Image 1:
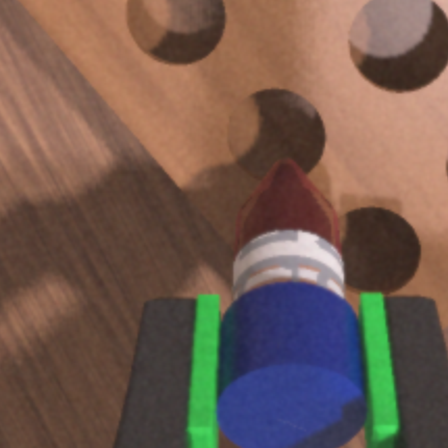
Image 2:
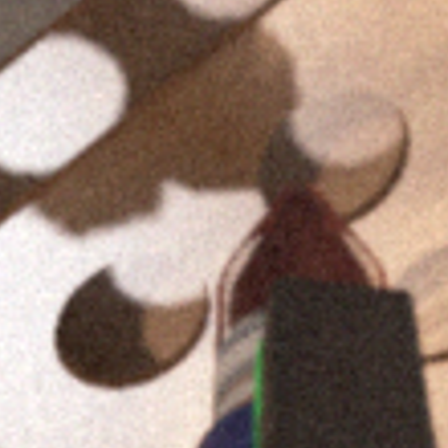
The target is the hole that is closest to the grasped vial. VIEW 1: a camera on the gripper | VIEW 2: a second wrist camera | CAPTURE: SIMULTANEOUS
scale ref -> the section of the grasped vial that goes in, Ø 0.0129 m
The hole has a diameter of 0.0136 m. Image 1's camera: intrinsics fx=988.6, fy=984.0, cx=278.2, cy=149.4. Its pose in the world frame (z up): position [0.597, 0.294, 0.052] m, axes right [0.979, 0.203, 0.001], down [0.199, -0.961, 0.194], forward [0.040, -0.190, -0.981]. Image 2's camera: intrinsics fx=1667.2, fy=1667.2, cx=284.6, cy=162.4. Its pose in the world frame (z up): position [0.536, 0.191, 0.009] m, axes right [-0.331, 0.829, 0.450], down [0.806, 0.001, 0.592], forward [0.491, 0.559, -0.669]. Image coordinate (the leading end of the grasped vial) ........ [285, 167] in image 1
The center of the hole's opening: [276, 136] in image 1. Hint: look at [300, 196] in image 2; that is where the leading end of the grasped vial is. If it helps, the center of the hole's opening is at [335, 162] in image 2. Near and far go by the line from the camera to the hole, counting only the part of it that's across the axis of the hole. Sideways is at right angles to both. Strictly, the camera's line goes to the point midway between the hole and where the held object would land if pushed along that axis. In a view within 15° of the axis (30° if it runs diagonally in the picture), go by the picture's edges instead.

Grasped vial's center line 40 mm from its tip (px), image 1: [291, 410]
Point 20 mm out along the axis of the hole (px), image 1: [254, 184]
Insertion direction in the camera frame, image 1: [0.12, -0.29, 0.95]
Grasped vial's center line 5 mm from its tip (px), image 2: [301, 236]
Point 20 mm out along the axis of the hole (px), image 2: [445, 302]
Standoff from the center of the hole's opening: 2.0 mm
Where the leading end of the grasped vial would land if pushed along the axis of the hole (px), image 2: [290, 183]
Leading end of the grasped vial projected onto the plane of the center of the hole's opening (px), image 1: [287, 163]
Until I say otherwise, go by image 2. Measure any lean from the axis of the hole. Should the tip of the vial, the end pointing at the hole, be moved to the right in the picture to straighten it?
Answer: No
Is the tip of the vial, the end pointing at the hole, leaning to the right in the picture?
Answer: Yes
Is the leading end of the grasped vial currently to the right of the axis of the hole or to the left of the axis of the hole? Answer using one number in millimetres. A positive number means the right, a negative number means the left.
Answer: -3.9
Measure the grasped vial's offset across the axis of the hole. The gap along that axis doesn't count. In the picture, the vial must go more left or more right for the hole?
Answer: More right
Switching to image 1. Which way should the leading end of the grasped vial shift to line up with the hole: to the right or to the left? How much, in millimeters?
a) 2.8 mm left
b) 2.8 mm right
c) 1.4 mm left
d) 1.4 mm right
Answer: a
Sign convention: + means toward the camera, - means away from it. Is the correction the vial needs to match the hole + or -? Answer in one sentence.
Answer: The correction is +.
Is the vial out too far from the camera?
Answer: Yes
